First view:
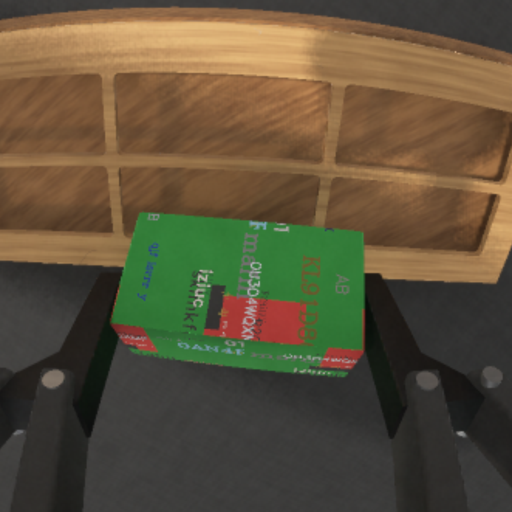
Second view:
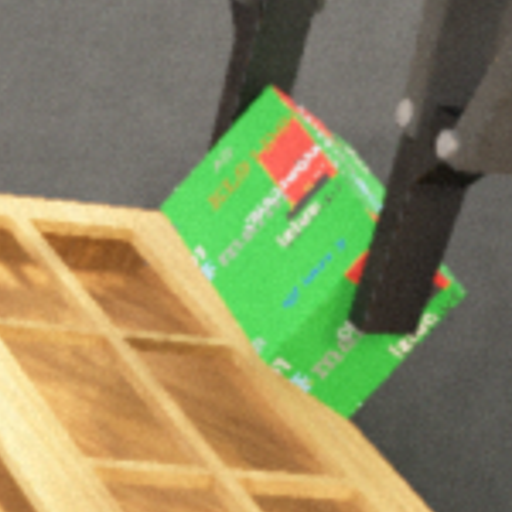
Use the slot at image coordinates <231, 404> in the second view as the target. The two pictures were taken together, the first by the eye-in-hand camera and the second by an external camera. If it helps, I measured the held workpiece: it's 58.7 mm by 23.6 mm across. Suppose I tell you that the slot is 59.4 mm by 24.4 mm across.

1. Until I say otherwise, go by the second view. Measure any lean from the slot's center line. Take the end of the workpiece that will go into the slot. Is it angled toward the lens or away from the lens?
Toward the lens
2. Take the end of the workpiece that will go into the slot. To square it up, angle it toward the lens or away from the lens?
Away from the lens
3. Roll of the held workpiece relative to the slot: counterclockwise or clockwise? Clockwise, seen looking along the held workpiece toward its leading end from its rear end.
Counterclockwise
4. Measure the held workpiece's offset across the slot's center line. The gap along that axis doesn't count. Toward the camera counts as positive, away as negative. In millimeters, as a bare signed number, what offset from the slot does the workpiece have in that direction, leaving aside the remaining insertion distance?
-10.1
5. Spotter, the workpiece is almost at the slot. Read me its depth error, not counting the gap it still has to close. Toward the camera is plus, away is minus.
-10.1 mm
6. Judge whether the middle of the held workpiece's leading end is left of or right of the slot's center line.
Left
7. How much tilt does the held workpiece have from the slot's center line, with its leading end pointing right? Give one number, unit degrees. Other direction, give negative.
-27
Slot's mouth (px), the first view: (217, 207)
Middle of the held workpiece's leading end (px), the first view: (249, 244)
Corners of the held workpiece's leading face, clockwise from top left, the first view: (138, 211), (364, 231), (347, 274), (155, 256)
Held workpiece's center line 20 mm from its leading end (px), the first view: (241, 312)
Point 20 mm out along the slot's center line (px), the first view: (214, 241)
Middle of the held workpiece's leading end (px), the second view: (250, 311)
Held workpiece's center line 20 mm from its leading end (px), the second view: (323, 231)
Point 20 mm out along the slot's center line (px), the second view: (259, 306)
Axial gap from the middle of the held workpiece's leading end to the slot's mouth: 15.2 mm
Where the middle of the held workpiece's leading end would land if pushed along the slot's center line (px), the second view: (229, 384)
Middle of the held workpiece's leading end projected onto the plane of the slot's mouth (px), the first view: (249, 218)
